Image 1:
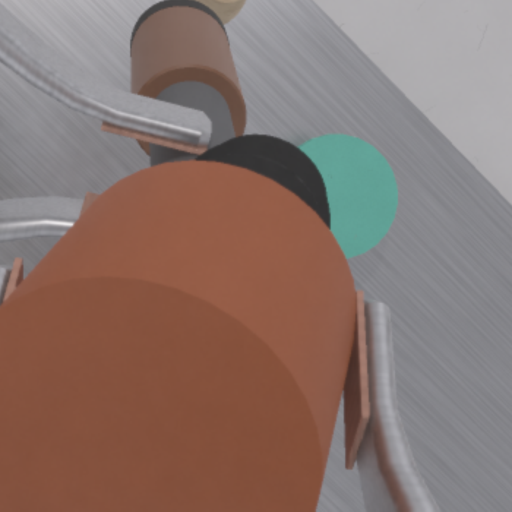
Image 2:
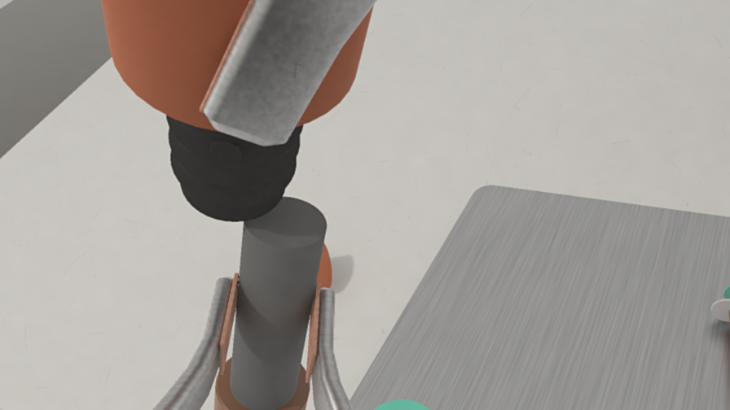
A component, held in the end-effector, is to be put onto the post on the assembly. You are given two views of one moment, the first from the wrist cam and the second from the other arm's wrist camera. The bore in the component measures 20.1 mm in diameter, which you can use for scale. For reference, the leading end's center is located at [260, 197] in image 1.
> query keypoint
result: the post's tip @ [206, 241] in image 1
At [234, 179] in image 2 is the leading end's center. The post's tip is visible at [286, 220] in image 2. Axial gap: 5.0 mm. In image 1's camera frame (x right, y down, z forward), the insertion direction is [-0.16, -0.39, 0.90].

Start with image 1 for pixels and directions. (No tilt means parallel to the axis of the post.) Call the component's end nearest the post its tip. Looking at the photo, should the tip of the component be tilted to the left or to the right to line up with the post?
To the left.
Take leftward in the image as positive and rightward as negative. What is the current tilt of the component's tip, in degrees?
-17°
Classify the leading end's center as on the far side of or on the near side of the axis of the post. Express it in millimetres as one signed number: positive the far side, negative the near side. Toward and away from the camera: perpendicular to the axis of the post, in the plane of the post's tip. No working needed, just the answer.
-9
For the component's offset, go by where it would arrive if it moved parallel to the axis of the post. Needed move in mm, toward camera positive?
-9 mm
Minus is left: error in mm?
11 mm
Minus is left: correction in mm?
-11 mm
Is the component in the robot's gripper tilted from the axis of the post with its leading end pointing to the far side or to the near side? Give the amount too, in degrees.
7° to the far side
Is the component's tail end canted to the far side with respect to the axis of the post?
No
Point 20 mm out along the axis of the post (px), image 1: [214, 300]
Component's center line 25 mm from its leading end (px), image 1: [228, 260]
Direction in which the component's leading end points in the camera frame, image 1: [0.14, -0.33, 0.93]
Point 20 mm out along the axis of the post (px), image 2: [296, 144]
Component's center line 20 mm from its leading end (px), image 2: [236, 118]
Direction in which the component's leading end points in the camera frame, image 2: [-0.20, 0.58, 0.79]
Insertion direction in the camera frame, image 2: [-0.18, 0.80, 0.57]
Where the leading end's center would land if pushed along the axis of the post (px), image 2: [232, 197]
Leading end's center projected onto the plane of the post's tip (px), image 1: [257, 185]
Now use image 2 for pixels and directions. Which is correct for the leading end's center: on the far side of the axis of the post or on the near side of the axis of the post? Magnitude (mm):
7 mm to the far side
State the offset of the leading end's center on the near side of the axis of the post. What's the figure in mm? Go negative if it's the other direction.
-7
